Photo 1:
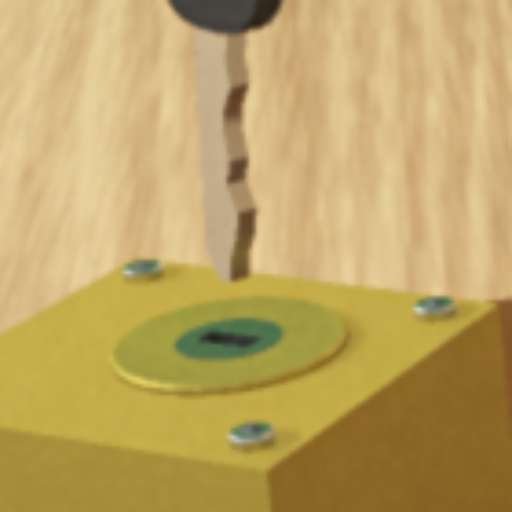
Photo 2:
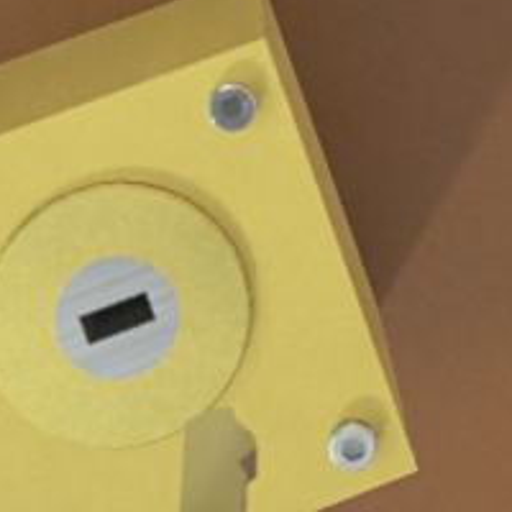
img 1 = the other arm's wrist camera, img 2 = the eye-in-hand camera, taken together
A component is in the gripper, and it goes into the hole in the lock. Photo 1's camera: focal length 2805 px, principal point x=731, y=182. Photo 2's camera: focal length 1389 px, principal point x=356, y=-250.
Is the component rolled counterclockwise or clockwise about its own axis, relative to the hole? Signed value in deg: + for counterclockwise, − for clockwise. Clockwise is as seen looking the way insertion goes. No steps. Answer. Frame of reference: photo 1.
-20.2
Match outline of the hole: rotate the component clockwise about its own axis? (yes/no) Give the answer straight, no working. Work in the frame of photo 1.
no
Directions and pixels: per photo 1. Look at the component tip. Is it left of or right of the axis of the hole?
right
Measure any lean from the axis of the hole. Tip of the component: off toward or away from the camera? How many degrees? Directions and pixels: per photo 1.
Toward, 1.8°
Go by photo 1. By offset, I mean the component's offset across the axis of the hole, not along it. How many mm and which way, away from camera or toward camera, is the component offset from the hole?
12.0 mm toward the camera.
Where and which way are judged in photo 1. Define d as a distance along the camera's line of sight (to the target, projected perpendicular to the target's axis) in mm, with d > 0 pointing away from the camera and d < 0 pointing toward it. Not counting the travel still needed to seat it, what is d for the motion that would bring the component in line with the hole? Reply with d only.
12.0
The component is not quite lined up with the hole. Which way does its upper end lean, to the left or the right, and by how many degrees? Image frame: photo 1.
To the right, 3.9°
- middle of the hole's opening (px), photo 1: x=229, y=339
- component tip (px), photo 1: x=234, y=277
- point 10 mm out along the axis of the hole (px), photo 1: x=219, y=260
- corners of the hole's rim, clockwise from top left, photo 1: x=195, y=341, x=211, y=330, x=263, y=338, x=247, y=348
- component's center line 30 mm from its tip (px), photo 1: x=220, y=17
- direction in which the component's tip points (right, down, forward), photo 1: [0.00, 0.96, 0.29]
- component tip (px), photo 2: x=221, y=421
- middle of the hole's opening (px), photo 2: x=117, y=318
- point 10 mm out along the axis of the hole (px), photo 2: x=108, y=361
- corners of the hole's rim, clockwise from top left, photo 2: x=77, y=316, x=146, y=290, x=156, y=319, x=88, y=345
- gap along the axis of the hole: 12.0 mm
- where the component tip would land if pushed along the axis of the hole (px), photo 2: x=222, y=364
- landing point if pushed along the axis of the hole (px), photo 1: x=247, y=376
